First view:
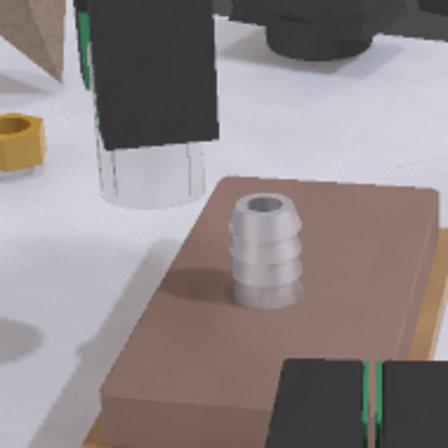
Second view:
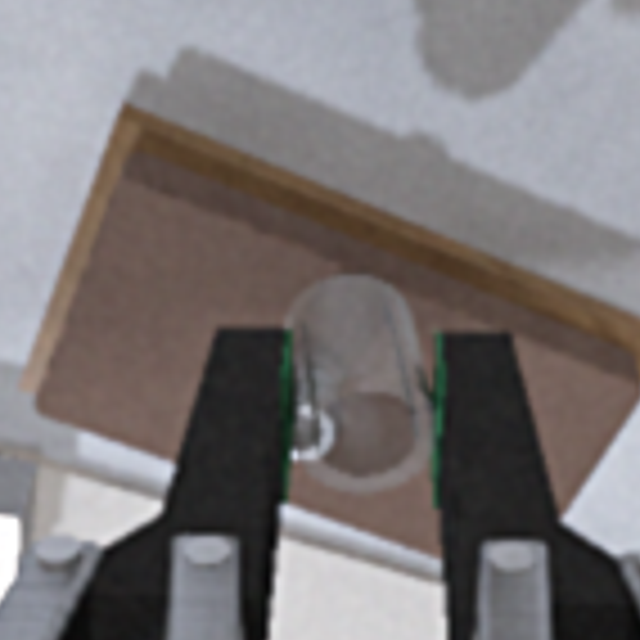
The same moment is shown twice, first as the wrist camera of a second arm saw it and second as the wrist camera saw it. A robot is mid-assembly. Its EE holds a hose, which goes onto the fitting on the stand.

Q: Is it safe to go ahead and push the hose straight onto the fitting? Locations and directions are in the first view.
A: No. Tilt the hose's back end 6° towards the camera, pivoting on its leading end. Move the hose 19.9 mm right and 4.4 mm towards the camera. Then guide it straight on.
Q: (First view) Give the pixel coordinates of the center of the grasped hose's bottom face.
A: [153, 193]
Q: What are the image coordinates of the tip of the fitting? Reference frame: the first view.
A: [264, 204]
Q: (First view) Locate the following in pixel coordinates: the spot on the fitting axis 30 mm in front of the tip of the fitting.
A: [258, 41]
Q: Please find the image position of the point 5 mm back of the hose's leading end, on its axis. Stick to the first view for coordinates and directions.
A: [151, 166]
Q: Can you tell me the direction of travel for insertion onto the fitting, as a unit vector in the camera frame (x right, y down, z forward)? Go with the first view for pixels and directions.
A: [0.00, 0.84, 0.55]
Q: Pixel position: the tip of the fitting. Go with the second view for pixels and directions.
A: [300, 433]
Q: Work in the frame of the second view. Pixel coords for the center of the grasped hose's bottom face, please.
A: [348, 330]
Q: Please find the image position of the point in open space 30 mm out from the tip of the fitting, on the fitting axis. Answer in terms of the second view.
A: [290, 554]
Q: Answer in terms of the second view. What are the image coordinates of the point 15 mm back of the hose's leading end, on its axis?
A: [358, 385]
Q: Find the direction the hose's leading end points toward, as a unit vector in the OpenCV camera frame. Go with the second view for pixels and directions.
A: [-0.09, -0.55, 0.83]
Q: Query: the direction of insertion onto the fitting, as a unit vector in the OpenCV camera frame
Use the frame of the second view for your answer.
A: [0.02, -0.54, 0.84]
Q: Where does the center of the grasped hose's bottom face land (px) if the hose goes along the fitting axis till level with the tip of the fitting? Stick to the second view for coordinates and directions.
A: [348, 327]
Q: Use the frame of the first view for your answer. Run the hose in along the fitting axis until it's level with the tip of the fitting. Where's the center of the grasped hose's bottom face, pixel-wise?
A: [154, 199]
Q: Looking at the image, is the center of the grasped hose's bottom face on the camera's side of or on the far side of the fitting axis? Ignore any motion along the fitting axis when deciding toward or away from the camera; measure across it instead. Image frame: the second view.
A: Camera's side
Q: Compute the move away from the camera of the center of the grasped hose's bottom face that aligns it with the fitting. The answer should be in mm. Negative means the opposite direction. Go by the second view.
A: 19.4
